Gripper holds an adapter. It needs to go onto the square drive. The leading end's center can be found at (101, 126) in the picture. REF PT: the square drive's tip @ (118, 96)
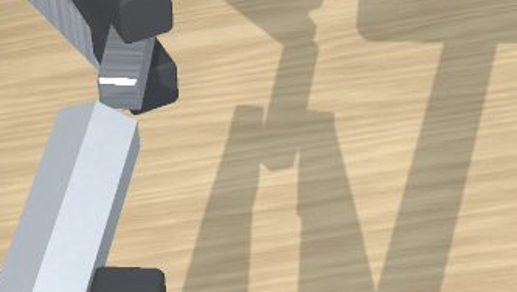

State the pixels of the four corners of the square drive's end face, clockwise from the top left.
(99, 83), (134, 84), (137, 109), (103, 108)

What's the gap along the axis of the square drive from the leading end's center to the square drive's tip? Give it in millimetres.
12.9 mm

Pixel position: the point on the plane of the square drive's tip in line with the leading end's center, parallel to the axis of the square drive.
(114, 67)

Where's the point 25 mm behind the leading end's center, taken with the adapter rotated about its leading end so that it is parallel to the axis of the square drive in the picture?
(68, 261)

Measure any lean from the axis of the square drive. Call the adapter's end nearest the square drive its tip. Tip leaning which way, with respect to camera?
Toward the camera.

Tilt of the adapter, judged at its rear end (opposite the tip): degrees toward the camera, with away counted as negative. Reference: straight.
-12°

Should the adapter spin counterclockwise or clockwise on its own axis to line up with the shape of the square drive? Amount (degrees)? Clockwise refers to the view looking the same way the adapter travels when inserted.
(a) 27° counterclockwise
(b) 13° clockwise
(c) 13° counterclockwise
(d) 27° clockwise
d

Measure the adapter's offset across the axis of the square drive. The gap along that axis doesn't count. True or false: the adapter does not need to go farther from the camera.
False
